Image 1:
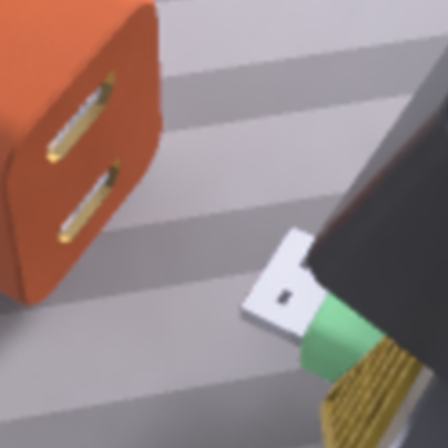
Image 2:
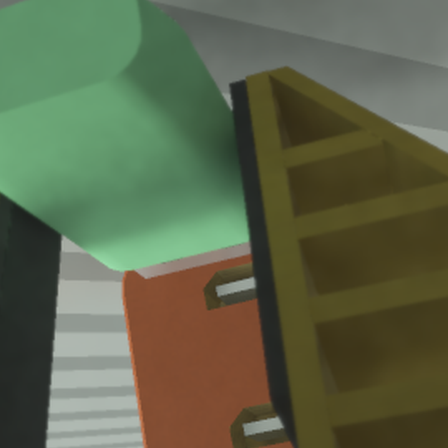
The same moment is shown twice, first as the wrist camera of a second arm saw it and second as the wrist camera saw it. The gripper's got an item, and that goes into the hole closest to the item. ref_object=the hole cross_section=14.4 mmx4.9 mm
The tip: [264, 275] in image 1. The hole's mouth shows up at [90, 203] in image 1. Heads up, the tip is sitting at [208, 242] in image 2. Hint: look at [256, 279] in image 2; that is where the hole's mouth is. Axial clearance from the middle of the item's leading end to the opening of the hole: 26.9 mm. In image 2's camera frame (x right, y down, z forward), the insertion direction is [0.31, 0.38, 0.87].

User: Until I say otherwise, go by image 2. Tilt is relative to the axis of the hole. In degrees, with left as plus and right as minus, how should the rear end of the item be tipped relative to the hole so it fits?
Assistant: -2°
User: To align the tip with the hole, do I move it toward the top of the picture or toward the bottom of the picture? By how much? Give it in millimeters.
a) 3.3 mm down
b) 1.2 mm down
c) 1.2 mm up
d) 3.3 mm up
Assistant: d
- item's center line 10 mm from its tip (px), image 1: [335, 308]
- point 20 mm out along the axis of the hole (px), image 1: [217, 267]
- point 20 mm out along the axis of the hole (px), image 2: [220, 232]
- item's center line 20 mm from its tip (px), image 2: [139, 169]
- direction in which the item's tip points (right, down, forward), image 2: [0.34, 0.37, 0.87]
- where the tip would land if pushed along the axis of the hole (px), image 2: [260, 305]
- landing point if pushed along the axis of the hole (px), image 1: [90, 187]
